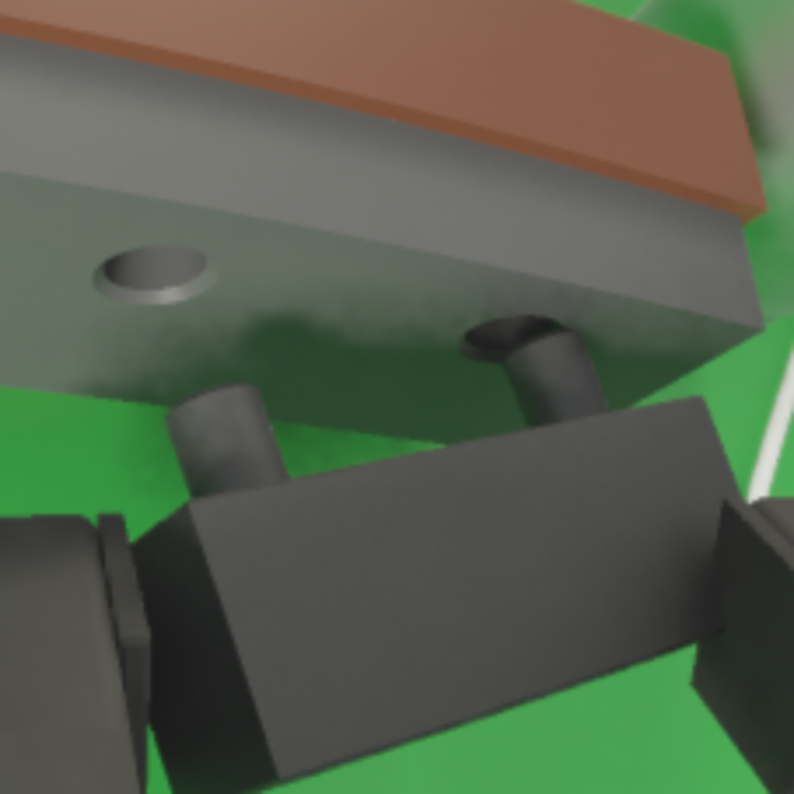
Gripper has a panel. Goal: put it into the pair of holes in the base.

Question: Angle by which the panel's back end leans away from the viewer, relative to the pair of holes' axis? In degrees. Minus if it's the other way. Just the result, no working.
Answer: 10

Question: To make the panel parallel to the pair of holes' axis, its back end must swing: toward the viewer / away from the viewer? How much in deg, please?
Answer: Toward, 10°

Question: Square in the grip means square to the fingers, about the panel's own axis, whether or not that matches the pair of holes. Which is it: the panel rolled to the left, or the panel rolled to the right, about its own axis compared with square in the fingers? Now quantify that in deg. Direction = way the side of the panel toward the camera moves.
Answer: Right, 21°

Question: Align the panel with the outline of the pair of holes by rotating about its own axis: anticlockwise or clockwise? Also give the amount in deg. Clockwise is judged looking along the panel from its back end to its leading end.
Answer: Clockwise, 1°

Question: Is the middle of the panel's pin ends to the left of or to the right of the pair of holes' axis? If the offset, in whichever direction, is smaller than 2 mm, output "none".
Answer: Right

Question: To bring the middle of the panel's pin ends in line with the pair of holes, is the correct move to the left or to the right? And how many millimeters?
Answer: Left, 3.2 mm

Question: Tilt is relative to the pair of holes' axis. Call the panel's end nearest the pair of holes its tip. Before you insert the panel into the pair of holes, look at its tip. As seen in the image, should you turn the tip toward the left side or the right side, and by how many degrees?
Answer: The right side, 13 degrees
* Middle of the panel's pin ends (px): (387, 369)
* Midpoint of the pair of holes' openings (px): (345, 309)
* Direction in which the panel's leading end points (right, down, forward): [-0.30, -0.94, 0.17]
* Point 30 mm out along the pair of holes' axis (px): (381, 616)
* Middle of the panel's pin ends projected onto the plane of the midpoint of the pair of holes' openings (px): (378, 303)
